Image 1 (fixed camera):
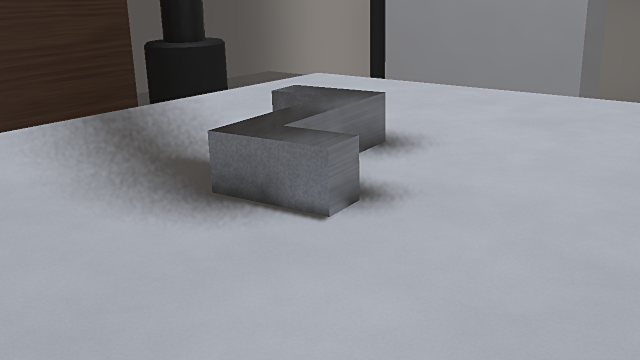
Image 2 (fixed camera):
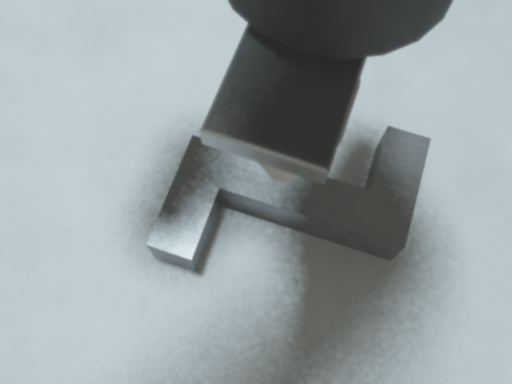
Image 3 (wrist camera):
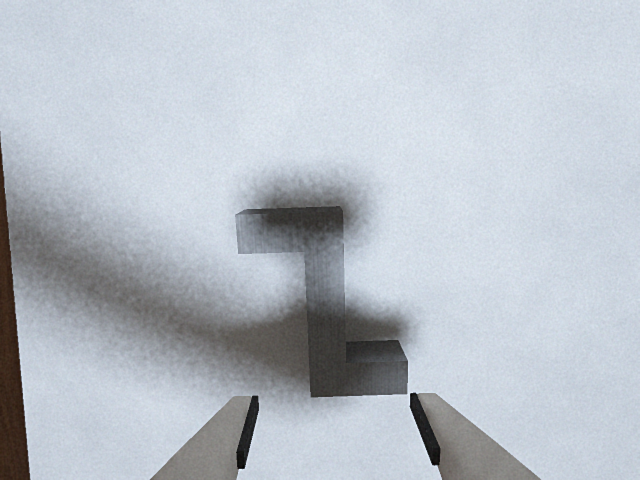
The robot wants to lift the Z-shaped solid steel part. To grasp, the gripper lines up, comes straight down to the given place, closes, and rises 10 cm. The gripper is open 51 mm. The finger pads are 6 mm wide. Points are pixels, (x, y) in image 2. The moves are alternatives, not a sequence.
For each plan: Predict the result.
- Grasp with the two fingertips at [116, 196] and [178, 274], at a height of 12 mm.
It slips out as the fingers close.
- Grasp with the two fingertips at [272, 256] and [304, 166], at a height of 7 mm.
It's held firmly, and lifts cleanly.
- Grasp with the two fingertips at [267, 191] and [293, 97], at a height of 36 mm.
The fingers miss it, and close on air.
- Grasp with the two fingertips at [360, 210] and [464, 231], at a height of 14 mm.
A finger hits the Z-shaped solid steel part on the way in.
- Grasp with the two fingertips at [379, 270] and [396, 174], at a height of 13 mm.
A finger hits the Z-shaped solid steel part on the way in.
